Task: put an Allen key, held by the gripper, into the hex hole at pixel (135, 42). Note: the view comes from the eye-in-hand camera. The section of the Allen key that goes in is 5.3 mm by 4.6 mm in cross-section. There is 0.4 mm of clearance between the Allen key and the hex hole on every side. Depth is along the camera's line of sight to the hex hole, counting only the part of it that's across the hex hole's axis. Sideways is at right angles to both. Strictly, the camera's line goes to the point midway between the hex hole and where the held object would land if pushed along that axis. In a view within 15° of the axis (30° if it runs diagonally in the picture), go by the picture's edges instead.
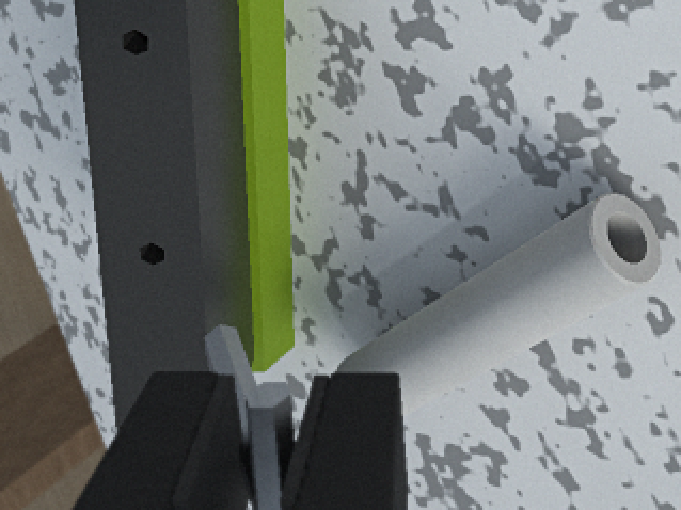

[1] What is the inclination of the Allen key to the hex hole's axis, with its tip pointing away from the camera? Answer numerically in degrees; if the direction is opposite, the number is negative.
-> 25.6
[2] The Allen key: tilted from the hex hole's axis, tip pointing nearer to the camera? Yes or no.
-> no
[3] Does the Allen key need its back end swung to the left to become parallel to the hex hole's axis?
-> yes
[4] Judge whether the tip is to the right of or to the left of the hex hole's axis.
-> right
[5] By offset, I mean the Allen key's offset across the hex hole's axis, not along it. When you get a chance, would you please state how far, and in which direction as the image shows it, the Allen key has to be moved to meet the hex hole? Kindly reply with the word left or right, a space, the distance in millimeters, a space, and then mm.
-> left 39.3 mm
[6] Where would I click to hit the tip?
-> [220, 339]
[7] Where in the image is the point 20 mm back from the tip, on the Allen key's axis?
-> [244, 412]
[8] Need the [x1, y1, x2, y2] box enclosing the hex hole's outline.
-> [122, 29, 148, 54]
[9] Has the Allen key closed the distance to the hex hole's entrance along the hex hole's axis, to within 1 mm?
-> no
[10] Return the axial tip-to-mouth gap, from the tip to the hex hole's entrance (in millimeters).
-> 66.6
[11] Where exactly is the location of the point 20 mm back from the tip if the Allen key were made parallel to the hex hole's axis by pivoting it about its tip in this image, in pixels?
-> [172, 452]
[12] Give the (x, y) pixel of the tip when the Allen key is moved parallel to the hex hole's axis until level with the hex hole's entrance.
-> [319, 107]
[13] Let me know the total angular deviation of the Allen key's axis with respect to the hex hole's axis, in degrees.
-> 29.7
